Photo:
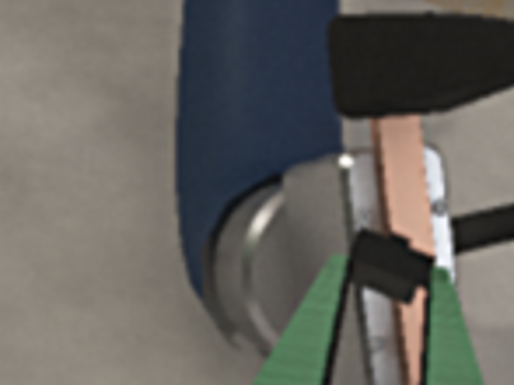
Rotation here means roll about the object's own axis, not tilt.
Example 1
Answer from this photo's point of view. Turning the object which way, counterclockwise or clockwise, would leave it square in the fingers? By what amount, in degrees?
Counterclockwise, 16°
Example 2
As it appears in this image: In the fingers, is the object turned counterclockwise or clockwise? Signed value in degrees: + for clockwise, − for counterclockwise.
16
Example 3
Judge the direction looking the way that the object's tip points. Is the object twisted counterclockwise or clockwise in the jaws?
Clockwise
